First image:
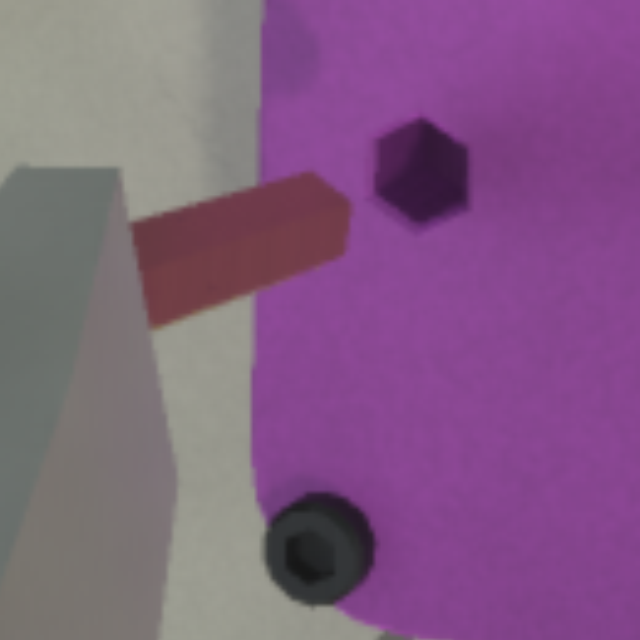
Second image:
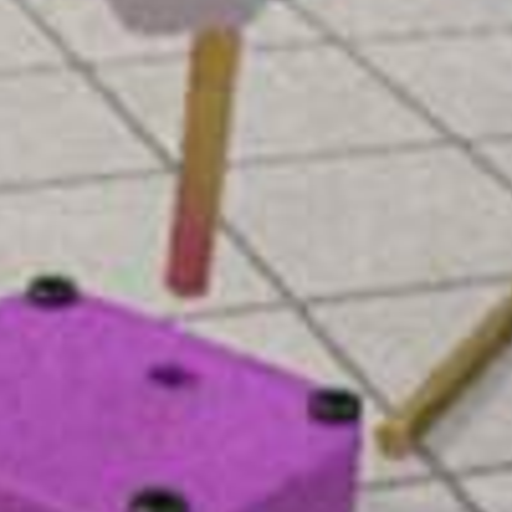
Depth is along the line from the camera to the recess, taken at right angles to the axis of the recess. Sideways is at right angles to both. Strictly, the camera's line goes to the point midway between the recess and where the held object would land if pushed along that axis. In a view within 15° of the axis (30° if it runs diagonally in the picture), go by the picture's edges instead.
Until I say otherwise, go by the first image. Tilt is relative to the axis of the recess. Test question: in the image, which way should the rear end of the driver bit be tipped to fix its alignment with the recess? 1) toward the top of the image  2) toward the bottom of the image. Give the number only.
2
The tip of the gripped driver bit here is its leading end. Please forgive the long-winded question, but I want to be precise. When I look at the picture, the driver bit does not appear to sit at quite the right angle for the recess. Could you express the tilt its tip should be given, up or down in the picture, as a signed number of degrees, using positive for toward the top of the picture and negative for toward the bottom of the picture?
+4°
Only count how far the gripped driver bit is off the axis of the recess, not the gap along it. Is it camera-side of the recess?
No.
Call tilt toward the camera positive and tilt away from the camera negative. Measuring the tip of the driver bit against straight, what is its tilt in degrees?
-12°
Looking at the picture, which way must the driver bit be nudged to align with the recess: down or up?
Down
